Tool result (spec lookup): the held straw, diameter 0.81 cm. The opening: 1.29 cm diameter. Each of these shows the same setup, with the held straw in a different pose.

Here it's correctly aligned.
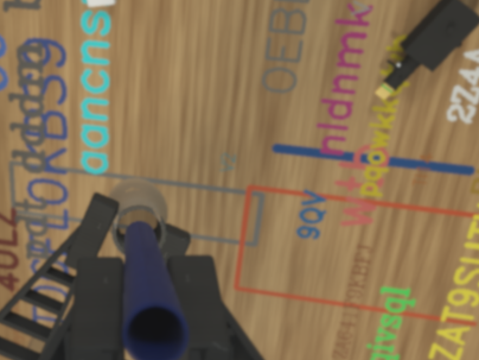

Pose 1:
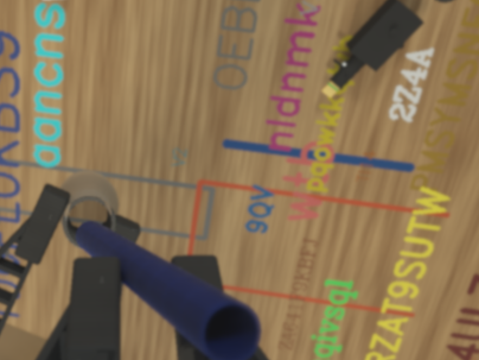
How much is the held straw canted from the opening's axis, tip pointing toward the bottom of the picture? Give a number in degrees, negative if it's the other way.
0
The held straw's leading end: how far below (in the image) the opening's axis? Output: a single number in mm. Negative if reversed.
2
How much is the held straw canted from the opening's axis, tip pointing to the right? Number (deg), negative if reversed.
-9
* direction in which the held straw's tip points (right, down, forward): [-0.24, 0.00, 0.97]

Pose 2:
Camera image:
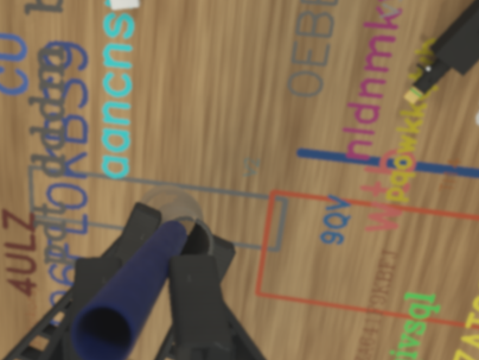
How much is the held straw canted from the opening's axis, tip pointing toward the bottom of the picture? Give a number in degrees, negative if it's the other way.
0
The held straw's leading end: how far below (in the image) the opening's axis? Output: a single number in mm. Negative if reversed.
-3
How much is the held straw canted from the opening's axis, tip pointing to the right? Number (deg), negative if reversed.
9
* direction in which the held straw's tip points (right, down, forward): [0.14, 0.00, 0.99]

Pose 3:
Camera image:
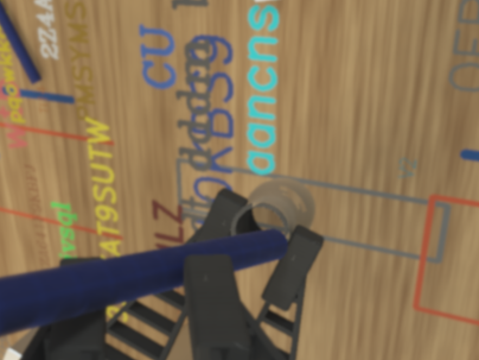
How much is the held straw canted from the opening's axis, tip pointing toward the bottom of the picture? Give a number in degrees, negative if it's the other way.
1
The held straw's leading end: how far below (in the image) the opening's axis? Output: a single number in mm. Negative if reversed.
3
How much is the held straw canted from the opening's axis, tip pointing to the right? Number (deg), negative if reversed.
18
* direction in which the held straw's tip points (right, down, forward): [0.58, 0.02, 0.82]

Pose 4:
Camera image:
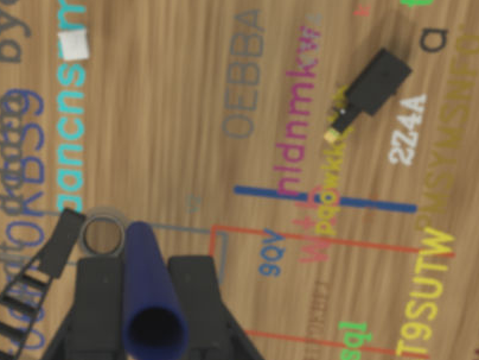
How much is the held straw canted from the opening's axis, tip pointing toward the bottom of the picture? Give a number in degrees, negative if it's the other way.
-6
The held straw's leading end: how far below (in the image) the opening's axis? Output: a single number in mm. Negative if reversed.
-1
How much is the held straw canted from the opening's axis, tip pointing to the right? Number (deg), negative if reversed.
2
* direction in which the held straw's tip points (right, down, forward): [-0.01, 0.00, 1.00]

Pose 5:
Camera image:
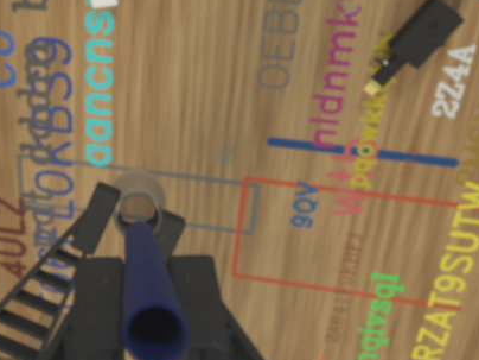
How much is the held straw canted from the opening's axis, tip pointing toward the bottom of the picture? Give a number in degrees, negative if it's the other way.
1
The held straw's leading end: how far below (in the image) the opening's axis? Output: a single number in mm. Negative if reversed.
2
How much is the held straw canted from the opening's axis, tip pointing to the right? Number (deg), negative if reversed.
0
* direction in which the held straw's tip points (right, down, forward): [-0.01, 0.00, 1.00]
